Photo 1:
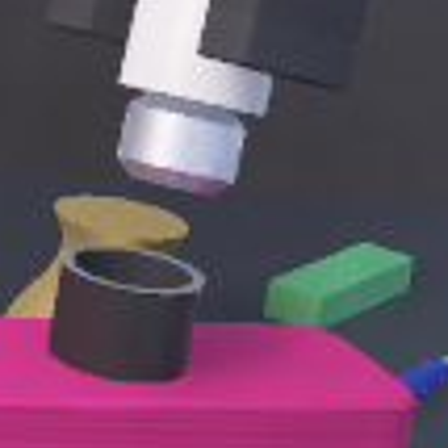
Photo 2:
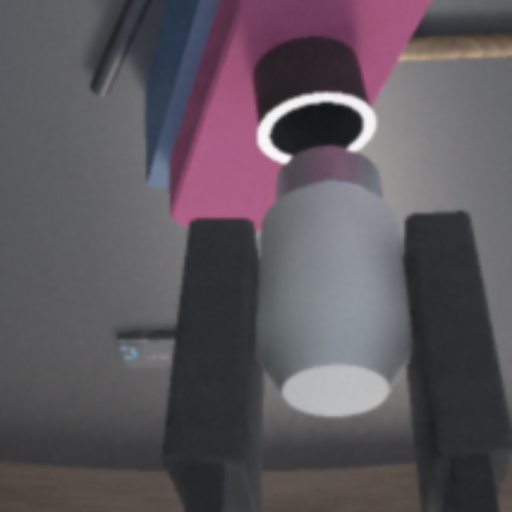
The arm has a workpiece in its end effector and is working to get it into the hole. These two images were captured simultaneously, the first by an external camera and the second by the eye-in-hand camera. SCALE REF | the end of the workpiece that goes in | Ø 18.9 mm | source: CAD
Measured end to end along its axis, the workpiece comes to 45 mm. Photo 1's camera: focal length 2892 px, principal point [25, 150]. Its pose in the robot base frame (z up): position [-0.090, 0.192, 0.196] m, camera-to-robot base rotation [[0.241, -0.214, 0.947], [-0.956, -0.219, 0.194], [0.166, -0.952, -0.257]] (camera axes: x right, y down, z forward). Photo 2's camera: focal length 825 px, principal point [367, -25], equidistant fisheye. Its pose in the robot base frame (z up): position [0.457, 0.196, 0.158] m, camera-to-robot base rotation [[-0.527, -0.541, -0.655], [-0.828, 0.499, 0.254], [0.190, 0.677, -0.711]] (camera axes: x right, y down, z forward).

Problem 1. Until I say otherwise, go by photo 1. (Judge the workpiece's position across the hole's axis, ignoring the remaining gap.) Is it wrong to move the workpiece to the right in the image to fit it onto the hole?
Yes

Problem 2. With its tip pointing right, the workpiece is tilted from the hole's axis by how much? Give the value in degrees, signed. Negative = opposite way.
-2.4

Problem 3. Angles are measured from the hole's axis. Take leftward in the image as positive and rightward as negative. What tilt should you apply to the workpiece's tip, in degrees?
-2.4°

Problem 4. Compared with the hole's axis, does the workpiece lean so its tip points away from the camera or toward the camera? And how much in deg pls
Toward, 14.1°

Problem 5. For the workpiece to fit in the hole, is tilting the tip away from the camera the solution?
Yes

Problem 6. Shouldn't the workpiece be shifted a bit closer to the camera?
Yes

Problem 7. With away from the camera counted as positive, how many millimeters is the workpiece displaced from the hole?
3.7 mm
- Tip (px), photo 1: [171, 186]
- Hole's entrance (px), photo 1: [133, 268]
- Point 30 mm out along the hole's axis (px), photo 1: [167, 86]
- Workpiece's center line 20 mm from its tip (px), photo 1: [199, 62]
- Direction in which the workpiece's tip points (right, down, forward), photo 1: [-0.23, 0.97, 0.02]
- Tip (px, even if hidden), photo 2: [328, 173]
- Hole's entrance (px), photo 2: [317, 131]
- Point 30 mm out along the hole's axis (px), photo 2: [343, 266]
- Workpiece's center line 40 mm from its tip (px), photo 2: [334, 361]
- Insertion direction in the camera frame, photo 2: [-0.19, -0.68, 0.71]
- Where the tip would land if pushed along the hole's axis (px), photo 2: [316, 115]
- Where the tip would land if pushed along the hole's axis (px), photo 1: [156, 266]

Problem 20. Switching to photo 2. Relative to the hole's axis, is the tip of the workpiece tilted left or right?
Right

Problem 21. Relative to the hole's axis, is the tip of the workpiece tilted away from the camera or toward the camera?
Away
